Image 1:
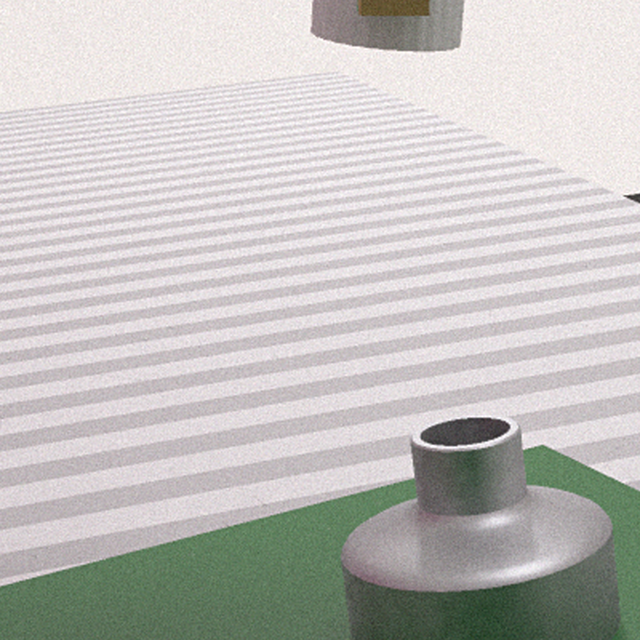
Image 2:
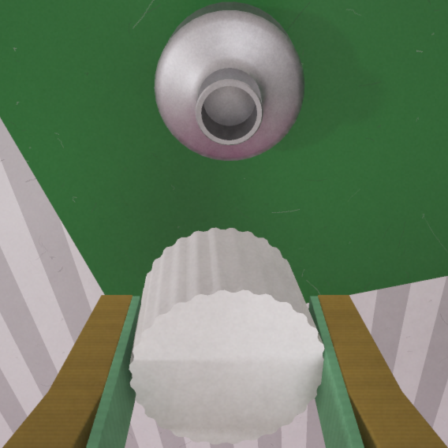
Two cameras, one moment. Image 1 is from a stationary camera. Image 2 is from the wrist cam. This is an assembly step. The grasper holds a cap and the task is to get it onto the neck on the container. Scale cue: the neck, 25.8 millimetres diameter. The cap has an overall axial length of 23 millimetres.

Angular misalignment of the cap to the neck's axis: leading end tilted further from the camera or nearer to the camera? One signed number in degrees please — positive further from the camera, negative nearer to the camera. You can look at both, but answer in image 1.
+3

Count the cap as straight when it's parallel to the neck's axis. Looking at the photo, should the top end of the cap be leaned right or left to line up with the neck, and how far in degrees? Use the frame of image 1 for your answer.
Left, 11°
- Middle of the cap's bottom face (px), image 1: [386, 38]
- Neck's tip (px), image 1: [465, 431]
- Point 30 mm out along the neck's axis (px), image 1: [451, 306]
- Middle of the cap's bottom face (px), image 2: [220, 297]
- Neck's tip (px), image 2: [229, 114]
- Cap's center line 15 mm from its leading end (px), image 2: [225, 341]
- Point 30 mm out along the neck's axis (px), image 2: [228, 146]
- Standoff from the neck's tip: 91.8 mm
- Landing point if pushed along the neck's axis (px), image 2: [225, 133]
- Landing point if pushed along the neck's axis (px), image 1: [431, 434]

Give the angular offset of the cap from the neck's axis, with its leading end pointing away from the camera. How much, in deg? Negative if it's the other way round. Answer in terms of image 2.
+10

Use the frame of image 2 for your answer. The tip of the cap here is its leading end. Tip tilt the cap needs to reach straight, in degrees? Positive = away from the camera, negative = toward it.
-10°

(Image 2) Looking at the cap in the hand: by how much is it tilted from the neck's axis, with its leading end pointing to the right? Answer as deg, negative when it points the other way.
-5
